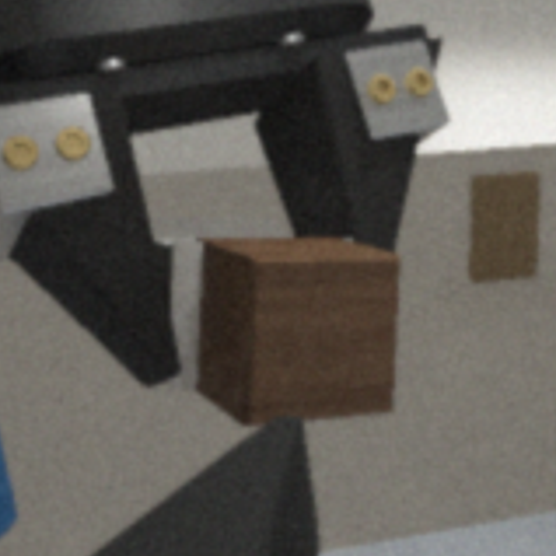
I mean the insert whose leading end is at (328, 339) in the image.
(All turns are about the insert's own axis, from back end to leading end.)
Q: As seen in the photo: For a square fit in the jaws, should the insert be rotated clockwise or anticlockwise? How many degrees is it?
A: 12.0 deg anticlockwise
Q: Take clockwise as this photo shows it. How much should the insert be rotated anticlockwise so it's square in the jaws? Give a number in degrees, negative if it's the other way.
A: +12.0
